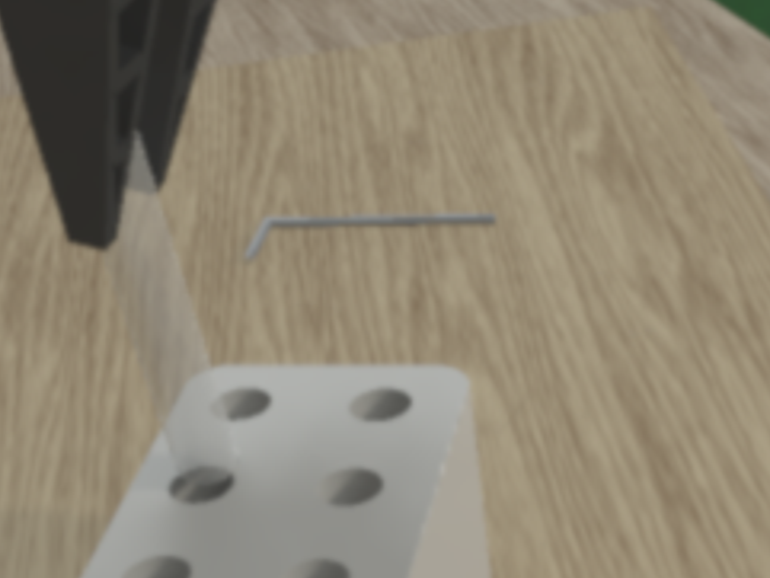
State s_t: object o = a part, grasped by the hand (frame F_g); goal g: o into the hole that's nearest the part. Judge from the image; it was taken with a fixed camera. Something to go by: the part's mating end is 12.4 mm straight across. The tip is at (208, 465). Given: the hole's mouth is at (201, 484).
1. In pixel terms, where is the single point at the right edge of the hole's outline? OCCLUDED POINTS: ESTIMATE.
(234, 478)

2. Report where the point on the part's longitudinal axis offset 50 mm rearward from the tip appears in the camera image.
(145, 272)

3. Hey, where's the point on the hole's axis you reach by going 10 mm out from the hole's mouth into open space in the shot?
(192, 442)

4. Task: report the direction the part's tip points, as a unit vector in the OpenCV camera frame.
[0.16, 0.72, 0.67]

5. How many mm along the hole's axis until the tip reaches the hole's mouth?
2.4 mm

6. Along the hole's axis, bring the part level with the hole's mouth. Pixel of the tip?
(210, 475)

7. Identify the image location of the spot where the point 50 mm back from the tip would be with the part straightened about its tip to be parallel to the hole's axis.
(164, 240)

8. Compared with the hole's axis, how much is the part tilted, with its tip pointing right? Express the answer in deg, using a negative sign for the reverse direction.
+5

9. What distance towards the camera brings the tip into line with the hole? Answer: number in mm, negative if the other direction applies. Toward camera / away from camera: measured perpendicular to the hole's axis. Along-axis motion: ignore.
+2.7

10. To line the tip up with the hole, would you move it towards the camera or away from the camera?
towards

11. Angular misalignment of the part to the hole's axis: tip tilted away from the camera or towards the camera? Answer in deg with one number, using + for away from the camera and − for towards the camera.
+11
